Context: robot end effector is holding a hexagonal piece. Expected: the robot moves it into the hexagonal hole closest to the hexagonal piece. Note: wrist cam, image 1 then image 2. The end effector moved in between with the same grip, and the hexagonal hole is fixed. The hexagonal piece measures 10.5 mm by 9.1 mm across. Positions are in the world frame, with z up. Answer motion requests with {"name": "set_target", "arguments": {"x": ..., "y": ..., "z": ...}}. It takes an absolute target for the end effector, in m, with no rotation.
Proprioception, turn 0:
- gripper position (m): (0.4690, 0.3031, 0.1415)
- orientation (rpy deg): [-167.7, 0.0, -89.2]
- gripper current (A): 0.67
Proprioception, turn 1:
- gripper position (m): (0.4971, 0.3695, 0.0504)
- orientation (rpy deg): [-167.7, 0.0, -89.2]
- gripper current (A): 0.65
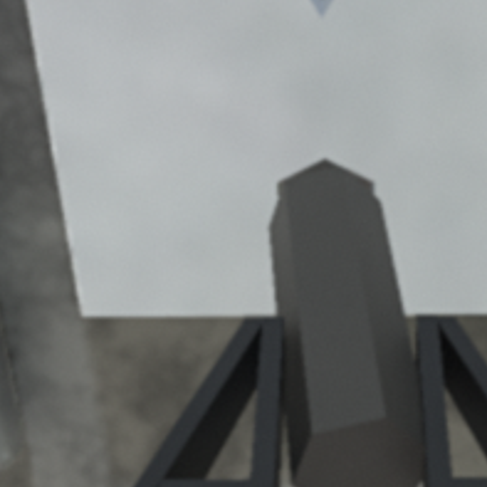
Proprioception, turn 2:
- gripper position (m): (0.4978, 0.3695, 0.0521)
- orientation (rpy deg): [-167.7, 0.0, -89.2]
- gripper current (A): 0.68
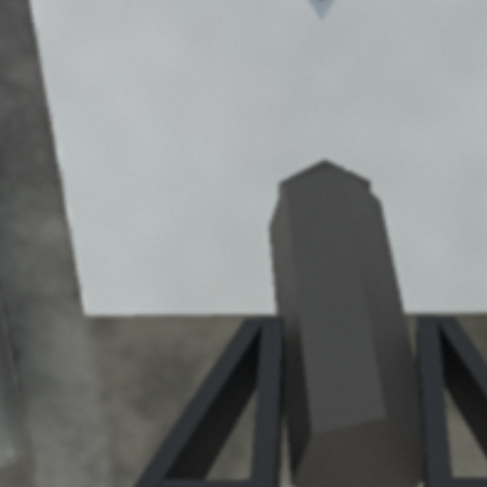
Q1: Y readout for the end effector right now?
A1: 0.3695 m

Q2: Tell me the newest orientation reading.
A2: [-167.7, 0.0, -89.2]

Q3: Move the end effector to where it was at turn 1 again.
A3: {"name": "set_target", "arguments": {"x": 0.4971, "y": 0.3695, "z": 0.0504}}

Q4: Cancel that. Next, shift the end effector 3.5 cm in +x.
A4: {"name": "set_target", "arguments": {"x": 0.5328, "y": 0.3695, "z": 0.0521}}
